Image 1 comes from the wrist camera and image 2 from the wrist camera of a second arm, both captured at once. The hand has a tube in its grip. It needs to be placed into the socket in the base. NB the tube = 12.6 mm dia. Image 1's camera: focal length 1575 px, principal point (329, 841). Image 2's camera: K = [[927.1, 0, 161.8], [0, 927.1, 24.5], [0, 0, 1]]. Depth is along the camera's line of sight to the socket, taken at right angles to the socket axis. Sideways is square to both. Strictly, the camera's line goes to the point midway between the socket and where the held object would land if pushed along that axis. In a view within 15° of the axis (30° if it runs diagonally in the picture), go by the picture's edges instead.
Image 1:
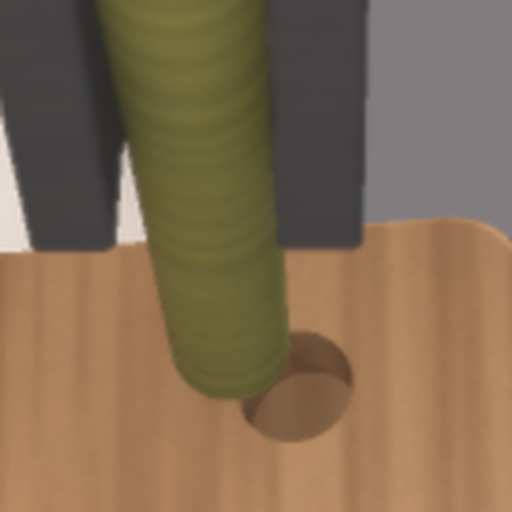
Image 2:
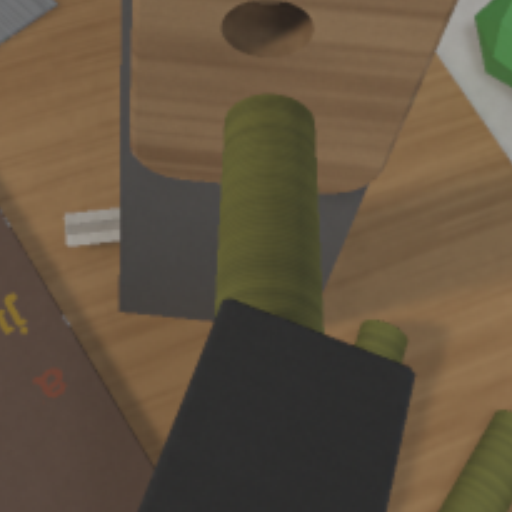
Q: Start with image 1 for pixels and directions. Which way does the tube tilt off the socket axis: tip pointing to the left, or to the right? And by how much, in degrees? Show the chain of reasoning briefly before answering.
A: Tip at (230, 344)
50 mm back along its center line: (187, 28)
If it were straight, that would be at (96, 35)
The difference has a component of 87.6 px to the right
At about 13.55 px/mm, that's 87.6 / 13.55 = 6.5 mm
Its back end leans asin(6.5 / 50) = 7° that way, so its tip points to the left
Final answer: 7° left
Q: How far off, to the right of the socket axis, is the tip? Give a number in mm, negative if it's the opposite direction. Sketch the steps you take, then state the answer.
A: Tip at (230, 344), socket at (294, 386)
Gap along the axis ≈ 13.2 mm
Pushed straight in, it lands at (253, 398)
Its miss has a component of 42.4 px to the left
Scale that way ≈ 8.84 px/mm
Offset = 42.4 / 8.84 = 4.8 mm
Final answer: -4.8
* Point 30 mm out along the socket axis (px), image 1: (243, 248)
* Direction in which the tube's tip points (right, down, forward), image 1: [0.00, 0.16, 0.99]
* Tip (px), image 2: (269, 124)
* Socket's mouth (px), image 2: (267, 29)
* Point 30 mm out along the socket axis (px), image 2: (263, 216)
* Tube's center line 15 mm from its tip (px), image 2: (269, 213)
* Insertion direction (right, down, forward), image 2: [0.09, -0.77, 0.63]
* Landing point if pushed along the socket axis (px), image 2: (270, 50)
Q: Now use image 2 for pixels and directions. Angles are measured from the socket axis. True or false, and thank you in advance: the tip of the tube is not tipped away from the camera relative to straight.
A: False
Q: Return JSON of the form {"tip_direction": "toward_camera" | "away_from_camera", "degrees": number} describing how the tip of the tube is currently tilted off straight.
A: {"tip_direction": "away_from_camera", "degrees": 8}
